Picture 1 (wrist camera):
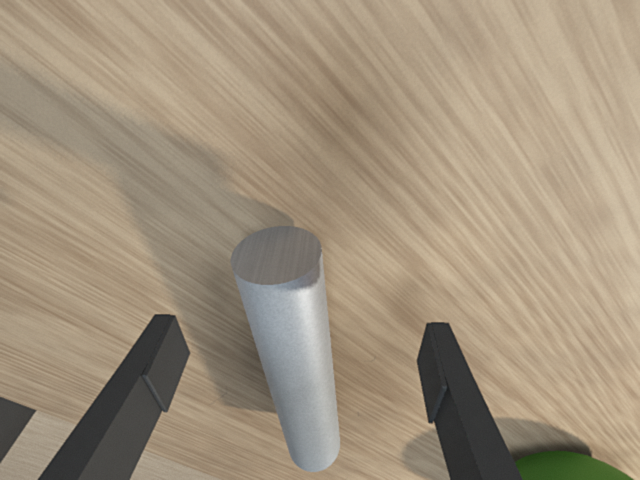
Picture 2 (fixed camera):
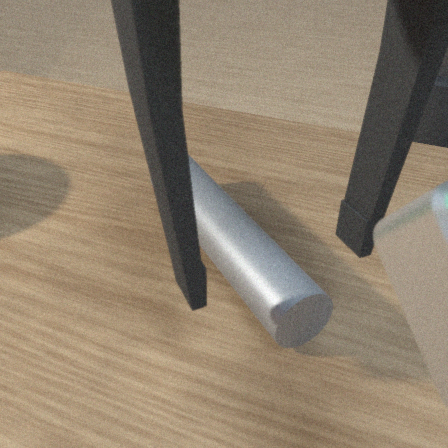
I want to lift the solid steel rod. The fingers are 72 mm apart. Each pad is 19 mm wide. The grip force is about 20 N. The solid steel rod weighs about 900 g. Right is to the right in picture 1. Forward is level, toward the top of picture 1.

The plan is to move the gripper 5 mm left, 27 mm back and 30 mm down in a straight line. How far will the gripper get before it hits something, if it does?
All the way
